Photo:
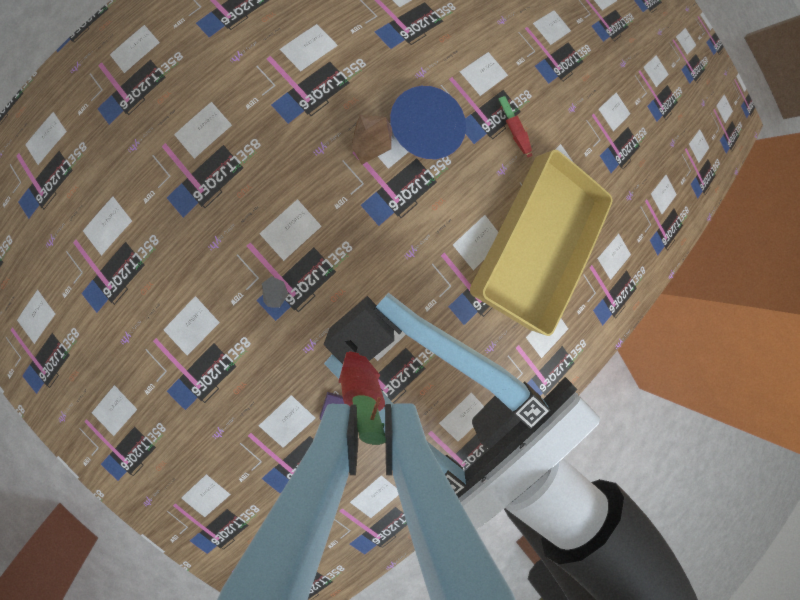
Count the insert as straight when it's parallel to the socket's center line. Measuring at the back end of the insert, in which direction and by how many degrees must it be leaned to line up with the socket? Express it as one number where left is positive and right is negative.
+8°

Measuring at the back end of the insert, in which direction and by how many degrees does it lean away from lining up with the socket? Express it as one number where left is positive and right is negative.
-8°

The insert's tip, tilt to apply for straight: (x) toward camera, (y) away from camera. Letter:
x

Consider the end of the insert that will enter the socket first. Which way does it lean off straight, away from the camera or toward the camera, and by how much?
Away from the camera, 2°

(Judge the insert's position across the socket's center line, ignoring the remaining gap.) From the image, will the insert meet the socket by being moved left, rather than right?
Yes

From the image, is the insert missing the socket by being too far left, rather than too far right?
No

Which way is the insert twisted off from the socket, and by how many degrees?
Counterclockwise, 31°
